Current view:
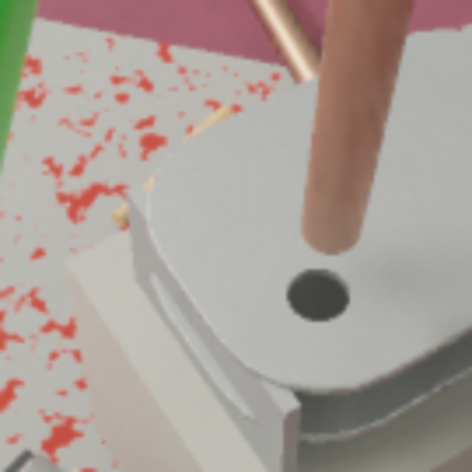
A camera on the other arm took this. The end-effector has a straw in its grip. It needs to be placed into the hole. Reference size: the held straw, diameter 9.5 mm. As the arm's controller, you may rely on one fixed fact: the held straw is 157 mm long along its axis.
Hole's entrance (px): (318, 294)
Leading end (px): (331, 226)
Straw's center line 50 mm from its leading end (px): (358, 76)
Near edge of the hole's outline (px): (316, 321)
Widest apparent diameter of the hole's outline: 64 px
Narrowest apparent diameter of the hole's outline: 53 px
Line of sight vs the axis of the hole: 32°
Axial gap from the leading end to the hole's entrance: 14.2 mm
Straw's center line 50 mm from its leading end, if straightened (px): (349, 1)
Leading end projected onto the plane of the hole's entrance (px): (327, 276)
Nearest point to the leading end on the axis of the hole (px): (322, 245)
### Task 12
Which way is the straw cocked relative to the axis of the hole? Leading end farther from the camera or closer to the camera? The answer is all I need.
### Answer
Farther
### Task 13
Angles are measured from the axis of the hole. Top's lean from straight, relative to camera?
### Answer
13° toward the camera.
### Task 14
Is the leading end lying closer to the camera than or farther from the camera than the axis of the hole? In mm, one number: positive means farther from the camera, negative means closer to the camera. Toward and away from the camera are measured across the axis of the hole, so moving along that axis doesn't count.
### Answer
3.6
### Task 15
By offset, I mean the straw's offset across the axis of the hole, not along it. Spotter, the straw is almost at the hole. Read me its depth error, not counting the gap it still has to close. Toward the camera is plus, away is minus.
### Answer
-3.6 mm
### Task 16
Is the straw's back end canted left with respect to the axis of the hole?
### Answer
No
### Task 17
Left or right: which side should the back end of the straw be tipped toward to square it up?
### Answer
Left
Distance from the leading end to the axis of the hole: 3.8 mm
